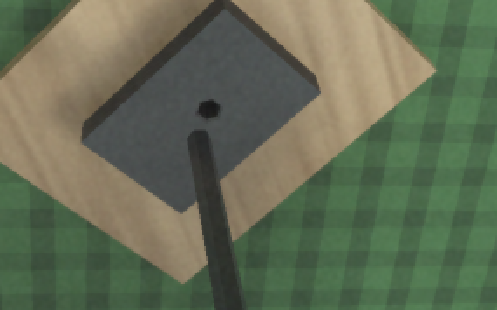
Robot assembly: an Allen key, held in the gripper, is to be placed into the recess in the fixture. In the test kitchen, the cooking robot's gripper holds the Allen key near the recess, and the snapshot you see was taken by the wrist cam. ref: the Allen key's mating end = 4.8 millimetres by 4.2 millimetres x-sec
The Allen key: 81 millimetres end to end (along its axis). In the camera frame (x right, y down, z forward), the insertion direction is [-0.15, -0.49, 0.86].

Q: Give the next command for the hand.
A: Tilt the Allen key's tail end 3° to the left and 4° further from the camera, pivoting on its tip. Turn it 21° anticlockwise, as seen from its tail end. Move the Allen key 2.6 mm to the right and 1.0 mm further from the camera. Then push it straight in.
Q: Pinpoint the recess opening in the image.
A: (208, 110)
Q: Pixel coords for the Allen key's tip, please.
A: (198, 138)
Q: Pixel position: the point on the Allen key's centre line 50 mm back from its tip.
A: (228, 294)
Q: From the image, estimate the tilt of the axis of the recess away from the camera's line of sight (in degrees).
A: 32°
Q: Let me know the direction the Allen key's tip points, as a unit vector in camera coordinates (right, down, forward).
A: [-0.19, -0.42, 0.89]
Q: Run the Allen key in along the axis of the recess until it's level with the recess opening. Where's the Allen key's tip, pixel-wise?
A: (196, 108)
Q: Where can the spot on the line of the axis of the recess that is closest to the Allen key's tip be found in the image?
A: (212, 140)
